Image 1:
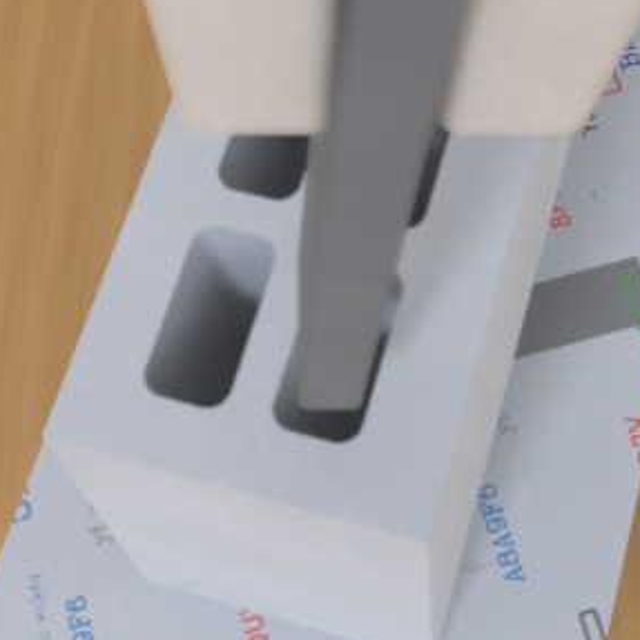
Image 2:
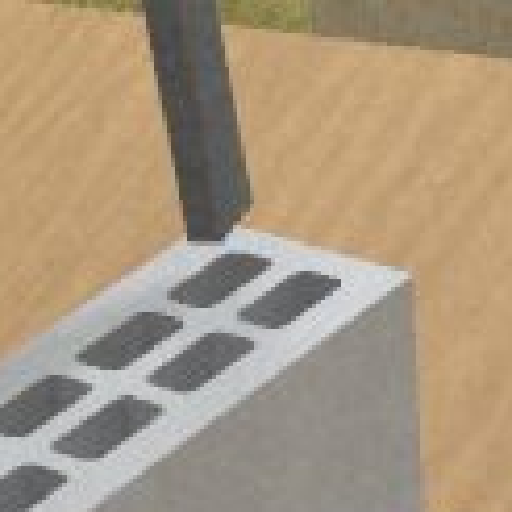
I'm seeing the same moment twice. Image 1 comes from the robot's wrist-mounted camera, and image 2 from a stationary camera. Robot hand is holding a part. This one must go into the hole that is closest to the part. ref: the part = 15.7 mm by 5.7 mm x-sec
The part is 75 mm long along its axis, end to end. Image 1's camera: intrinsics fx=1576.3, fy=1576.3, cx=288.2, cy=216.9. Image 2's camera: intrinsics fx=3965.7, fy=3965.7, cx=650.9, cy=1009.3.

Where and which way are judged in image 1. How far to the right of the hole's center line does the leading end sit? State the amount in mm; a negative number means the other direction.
-0.6
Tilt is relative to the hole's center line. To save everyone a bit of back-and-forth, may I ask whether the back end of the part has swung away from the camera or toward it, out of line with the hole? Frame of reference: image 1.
Toward
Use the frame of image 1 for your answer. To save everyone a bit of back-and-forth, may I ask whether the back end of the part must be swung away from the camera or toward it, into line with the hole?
Away
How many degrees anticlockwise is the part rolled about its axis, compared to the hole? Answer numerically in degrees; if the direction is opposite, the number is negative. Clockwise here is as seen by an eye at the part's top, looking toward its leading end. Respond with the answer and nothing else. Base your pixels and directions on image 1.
17
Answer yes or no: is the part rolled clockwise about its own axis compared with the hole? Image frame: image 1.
No
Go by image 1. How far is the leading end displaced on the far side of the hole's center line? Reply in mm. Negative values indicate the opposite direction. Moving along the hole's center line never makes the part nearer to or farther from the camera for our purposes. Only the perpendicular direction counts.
-1.4
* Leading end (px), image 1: (329, 327)
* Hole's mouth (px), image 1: (338, 347)
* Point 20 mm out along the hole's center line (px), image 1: (324, 261)
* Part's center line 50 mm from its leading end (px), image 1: (375, 57)
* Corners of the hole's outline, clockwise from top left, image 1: (322, 251), (409, 272), (356, 449), (265, 425)
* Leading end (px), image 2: (221, 223)
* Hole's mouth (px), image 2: (219, 279)
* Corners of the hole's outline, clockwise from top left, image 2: (160, 297), (231, 248), (278, 261), (207, 310)
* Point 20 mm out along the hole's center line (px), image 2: (210, 160)
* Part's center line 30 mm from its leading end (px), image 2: (185, 37)
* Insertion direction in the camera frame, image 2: [0.01, 0.79, 0.61]
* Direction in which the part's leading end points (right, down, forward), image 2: [0.12, 0.83, 0.55]
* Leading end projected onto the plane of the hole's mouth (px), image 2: (225, 275)
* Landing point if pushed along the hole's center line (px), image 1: (335, 361)
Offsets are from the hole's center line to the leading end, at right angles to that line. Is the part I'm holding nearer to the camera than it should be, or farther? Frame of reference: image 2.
It's farther than it should be.
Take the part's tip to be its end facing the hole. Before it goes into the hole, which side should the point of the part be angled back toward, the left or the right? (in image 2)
It should be angled back toward the left.
